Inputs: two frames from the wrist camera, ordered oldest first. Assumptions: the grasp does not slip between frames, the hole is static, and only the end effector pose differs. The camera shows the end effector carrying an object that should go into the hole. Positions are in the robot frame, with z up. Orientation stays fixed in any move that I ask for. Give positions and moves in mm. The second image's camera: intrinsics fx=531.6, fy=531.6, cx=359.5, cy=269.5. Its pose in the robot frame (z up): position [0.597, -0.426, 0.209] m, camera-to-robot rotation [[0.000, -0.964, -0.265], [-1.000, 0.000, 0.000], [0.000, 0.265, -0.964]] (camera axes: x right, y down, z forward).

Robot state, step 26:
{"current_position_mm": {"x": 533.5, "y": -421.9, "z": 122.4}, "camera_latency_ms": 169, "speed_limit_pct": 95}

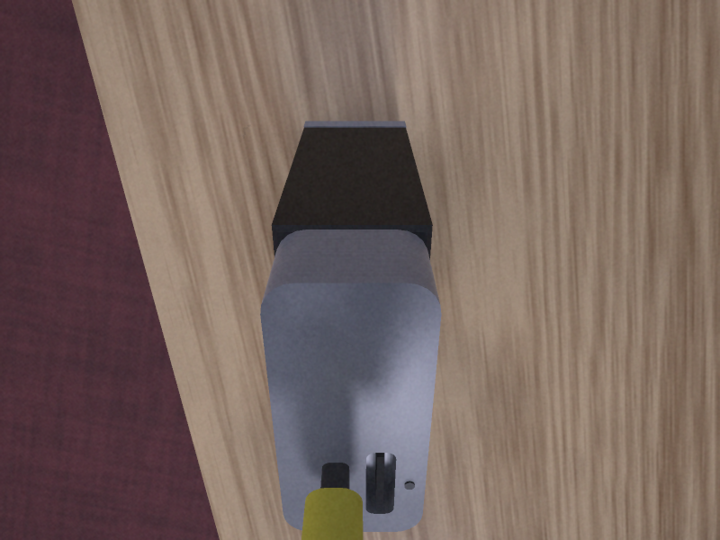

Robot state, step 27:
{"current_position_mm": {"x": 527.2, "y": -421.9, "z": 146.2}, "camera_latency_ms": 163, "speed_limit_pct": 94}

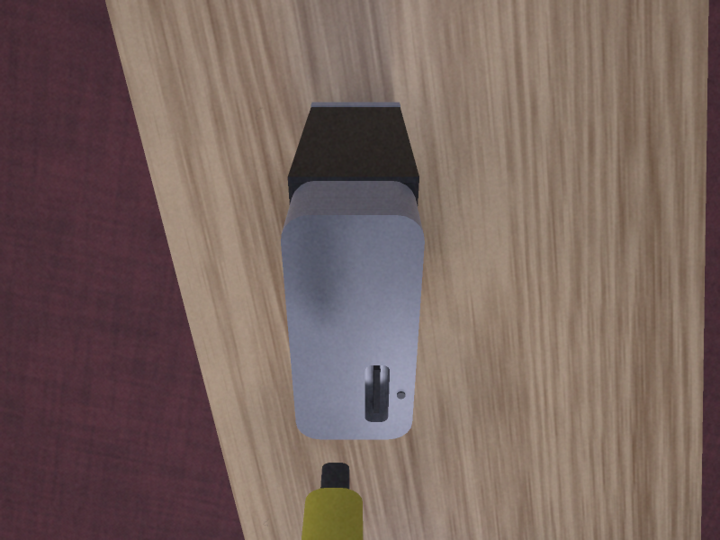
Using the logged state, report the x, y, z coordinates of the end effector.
{"x": 527.2, "y": -421.9, "z": 146.2}
